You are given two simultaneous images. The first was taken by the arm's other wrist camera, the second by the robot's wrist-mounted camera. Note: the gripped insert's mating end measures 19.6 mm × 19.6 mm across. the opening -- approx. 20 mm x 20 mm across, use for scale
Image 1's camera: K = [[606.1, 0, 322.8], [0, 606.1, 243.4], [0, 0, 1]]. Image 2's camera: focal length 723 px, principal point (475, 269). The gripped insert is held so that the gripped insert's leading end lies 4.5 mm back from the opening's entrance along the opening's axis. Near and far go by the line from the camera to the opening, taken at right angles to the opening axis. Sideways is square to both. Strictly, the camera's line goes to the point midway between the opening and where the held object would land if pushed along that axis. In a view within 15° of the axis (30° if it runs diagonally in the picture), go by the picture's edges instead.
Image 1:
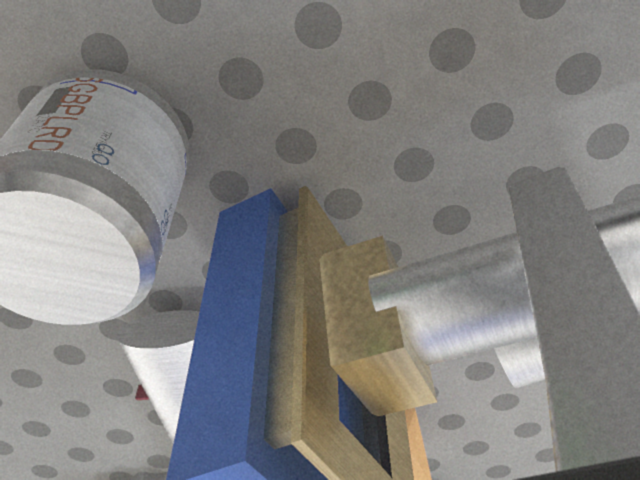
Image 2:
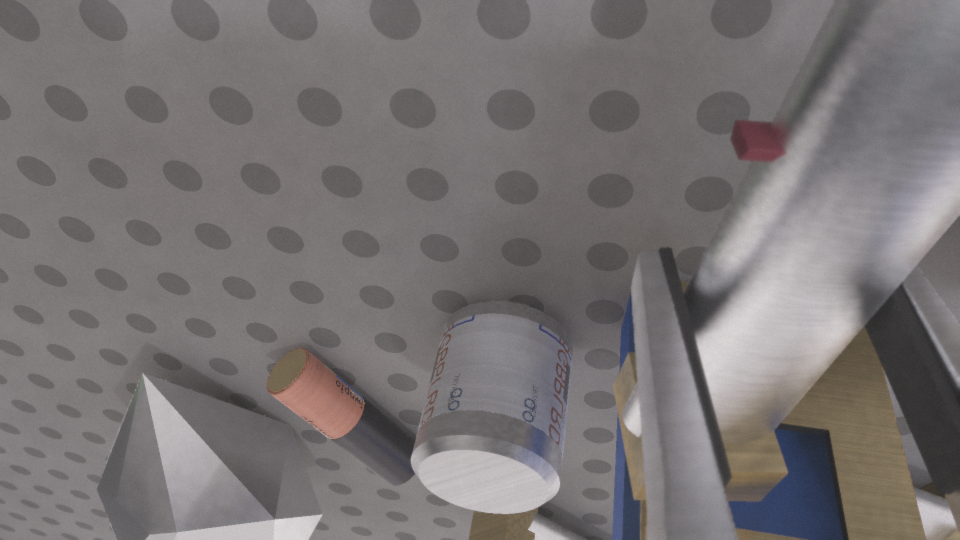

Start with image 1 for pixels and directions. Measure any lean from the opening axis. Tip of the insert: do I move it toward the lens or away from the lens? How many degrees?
Away from the lens, 5°
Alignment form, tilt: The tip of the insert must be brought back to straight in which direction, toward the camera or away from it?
The tip must be brought back 5° away from the camera.
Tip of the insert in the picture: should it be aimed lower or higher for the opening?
lower
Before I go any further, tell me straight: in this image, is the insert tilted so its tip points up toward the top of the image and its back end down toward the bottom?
Yes
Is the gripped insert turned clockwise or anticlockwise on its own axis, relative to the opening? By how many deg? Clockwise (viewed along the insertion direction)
anticlockwise, 12 deg
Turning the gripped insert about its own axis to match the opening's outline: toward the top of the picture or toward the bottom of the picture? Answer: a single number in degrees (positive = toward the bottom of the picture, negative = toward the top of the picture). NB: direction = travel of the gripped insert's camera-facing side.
-12
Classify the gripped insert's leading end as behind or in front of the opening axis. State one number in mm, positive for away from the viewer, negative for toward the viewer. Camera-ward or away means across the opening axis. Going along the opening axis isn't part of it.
-11.6
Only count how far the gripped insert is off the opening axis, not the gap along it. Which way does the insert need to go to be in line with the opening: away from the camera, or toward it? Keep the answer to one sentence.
It needs to go away from the camera.
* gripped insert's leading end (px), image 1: (345, 337)
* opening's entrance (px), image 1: (363, 400)
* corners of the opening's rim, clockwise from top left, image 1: (335, 324), (382, 384), (392, 479), (339, 420)
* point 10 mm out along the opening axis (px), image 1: (416, 382)
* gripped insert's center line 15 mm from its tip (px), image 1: (436, 312)
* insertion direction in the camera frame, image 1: [-0.88, 0.37, 0.29]
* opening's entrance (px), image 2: (774, 475)
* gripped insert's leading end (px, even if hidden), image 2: (681, 443)
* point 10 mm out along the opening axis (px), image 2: (794, 444)
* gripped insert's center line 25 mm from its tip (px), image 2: (741, 355)
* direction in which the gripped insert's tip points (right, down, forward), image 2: [-0.11, 0.65, 0.75]
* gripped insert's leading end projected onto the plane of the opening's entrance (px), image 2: (675, 457)
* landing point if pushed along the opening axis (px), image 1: (320, 346)
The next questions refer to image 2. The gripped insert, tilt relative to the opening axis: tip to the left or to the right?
left
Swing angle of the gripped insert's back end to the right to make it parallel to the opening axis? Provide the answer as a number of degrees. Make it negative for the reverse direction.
-6
